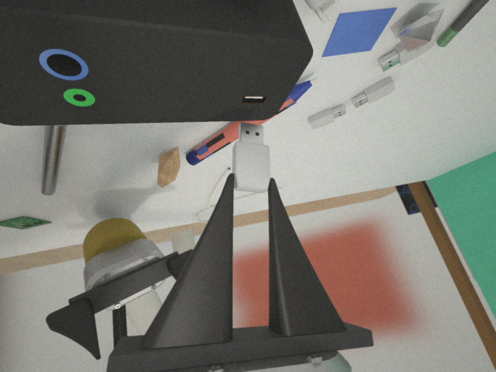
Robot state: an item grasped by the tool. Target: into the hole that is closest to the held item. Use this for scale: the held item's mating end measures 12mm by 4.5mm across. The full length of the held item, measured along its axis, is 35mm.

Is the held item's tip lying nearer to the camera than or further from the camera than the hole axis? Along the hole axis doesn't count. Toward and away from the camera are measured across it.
further
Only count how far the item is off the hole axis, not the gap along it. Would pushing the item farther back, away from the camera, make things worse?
Yes
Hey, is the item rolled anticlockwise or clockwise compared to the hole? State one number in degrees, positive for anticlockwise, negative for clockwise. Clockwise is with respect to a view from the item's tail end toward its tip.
0
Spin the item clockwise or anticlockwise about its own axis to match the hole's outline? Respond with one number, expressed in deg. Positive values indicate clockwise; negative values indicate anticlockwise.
0
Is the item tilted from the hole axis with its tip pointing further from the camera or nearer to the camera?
further
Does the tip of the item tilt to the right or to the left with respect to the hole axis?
right
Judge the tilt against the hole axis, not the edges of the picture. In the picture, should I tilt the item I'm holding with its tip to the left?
Yes
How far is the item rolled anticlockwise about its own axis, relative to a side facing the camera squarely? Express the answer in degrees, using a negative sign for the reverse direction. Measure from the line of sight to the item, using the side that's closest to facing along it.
-18
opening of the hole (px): (254, 99)
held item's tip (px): (251, 125)
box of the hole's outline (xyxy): [241, 96, 266, 103]
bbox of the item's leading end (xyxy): [238, 121, 263, 129]
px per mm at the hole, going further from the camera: 1.2
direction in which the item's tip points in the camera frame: [0.00, -0.94, 0.33]
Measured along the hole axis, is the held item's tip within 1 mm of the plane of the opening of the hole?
no
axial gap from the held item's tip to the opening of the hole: 11 mm
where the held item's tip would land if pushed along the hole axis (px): (246, 108)
